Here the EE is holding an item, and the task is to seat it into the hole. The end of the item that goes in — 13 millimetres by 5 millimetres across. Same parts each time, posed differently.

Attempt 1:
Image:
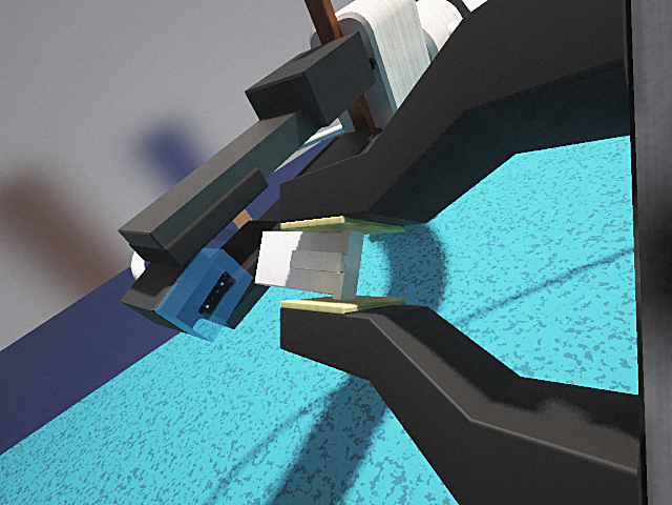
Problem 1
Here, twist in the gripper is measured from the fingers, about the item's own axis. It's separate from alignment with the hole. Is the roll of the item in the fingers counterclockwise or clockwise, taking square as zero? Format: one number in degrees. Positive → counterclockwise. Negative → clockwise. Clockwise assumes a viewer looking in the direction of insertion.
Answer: -9

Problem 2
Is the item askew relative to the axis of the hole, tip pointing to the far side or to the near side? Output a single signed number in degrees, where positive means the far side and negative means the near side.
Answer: -2

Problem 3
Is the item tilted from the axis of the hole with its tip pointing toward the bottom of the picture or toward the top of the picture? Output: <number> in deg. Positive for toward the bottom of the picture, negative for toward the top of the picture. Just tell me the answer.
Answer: 0
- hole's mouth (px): (218,295)
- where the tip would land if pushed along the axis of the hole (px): (220,255)

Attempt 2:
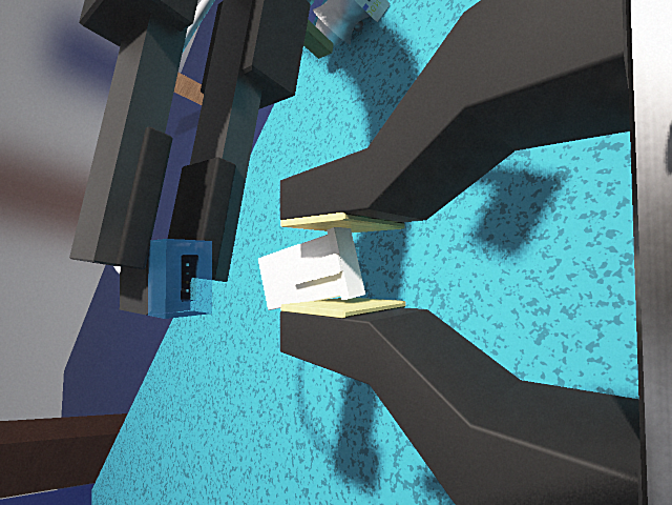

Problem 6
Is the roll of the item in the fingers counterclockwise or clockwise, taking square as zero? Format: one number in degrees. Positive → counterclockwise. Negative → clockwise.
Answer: +5

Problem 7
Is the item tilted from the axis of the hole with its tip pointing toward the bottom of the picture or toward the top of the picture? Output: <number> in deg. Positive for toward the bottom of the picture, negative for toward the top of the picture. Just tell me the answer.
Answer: +11
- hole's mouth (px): (190,277)
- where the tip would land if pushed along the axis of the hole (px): (208,280)

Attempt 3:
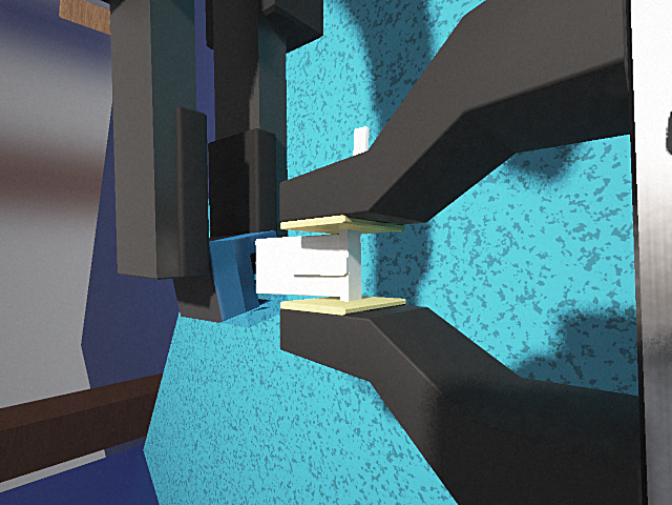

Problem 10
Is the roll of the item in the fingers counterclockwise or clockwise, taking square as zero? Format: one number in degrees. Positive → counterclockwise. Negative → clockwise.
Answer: 0

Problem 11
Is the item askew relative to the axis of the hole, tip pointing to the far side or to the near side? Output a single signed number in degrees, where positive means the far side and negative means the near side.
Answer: -7

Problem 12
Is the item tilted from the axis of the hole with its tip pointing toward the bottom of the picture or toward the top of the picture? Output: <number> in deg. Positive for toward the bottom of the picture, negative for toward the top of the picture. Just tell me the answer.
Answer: 0
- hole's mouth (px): (262,277)
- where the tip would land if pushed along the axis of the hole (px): (253,266)

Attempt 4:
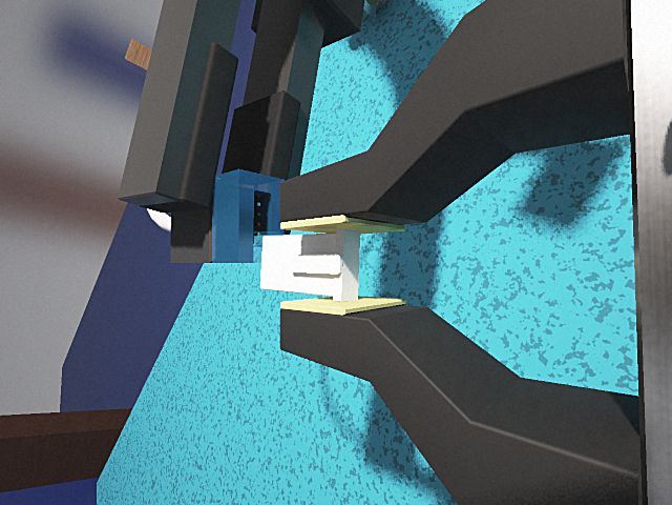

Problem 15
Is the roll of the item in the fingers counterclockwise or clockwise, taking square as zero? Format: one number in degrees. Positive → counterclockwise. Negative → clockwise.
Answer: -3

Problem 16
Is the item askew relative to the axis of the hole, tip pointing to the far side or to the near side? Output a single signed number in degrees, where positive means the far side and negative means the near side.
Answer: 0

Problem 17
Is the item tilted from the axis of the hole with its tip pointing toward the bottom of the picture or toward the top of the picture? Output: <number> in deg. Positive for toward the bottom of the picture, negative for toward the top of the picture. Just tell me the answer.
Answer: -1
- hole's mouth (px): (262,218)
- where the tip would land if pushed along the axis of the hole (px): (268,263)

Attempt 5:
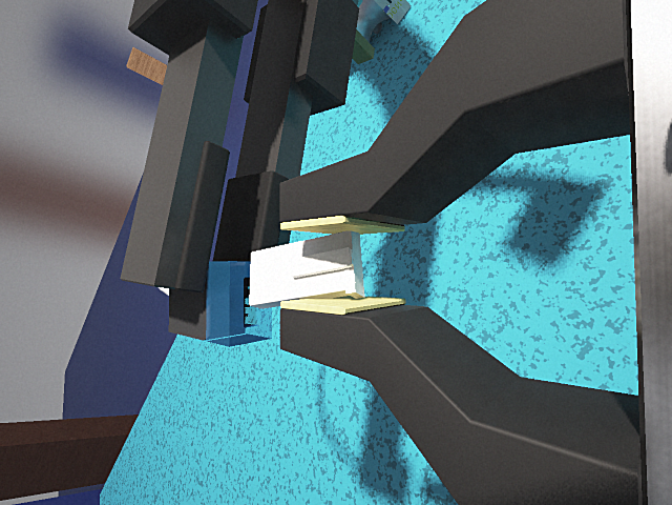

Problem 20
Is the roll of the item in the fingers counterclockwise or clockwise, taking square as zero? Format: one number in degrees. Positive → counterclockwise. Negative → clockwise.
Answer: -16

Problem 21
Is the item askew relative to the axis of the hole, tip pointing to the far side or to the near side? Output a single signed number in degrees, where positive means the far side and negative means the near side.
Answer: -17

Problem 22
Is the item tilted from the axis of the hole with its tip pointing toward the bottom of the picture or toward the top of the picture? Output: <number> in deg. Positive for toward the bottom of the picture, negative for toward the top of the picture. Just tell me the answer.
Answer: +12
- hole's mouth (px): (252,301)
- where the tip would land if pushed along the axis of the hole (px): (229,279)

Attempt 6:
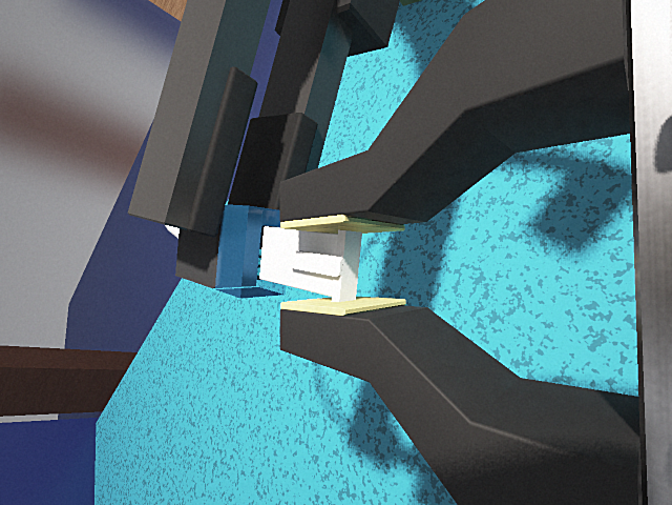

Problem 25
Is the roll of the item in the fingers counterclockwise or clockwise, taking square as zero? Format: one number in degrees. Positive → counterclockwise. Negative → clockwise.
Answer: 0

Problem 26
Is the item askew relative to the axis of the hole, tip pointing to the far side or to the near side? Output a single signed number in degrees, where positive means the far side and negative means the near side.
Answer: -1

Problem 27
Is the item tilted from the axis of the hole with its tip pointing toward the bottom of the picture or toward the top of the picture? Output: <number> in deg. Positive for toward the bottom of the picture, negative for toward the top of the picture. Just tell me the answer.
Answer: +1
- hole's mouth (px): (268,253)
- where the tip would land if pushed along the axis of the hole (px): (268,253)
